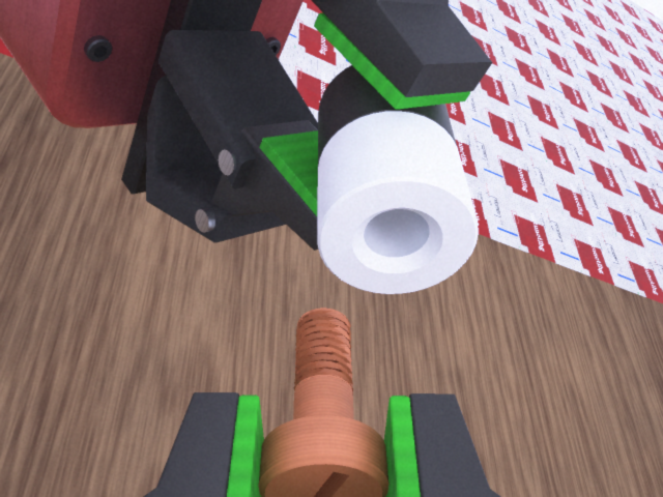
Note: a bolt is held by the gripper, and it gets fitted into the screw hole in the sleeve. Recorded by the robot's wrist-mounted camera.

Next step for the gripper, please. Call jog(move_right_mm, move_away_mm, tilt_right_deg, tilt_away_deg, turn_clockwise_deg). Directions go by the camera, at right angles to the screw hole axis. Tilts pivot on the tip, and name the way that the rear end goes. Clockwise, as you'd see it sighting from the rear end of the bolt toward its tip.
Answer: jog(11.1, -13.0, 0, 3, 0)
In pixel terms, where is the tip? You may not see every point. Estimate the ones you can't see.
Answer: (323, 325)
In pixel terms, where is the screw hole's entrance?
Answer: (397, 242)
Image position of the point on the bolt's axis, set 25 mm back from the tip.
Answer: (323, 484)
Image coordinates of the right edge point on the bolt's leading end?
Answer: (349, 323)
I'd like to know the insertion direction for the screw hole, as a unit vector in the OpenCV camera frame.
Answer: [-0.01, -0.69, 0.72]
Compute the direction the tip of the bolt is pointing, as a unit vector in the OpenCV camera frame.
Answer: [-0.01, -0.66, 0.75]
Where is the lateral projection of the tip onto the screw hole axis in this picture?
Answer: (399, 258)
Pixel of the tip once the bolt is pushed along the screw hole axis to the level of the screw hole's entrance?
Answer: (323, 309)
